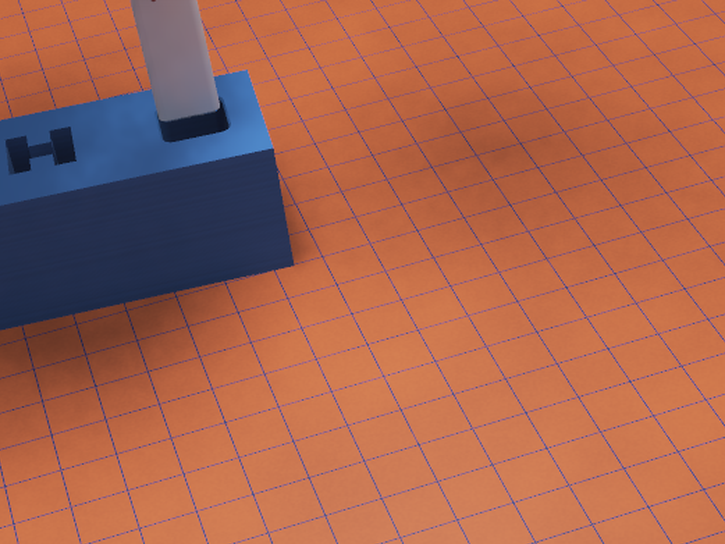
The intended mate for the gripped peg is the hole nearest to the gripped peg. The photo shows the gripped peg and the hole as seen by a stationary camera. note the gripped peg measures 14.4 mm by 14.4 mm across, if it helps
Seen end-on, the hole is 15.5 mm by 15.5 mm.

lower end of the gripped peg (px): (187, 104)
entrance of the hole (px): (192, 118)
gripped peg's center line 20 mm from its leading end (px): (169, 26)
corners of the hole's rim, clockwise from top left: (155, 108), (220, 95), (230, 129), (163, 142)
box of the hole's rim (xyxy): [155, 95, 230, 142]
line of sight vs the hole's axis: 59°
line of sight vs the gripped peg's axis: 62°
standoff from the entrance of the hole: 2 mm
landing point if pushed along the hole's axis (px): (189, 110)
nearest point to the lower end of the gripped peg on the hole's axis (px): (191, 112)

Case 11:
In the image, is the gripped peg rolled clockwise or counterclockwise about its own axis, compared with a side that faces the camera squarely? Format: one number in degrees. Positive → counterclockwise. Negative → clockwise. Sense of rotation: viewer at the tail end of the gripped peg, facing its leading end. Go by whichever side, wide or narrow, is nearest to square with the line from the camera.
0

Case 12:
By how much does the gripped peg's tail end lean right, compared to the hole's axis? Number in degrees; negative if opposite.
-1

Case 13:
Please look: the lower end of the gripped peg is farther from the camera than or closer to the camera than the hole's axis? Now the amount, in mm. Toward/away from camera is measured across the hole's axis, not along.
farther, 4 mm

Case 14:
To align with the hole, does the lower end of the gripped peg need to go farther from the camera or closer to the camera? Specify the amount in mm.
closer, 4 mm

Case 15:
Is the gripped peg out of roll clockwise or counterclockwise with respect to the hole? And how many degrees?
clockwise, 1°
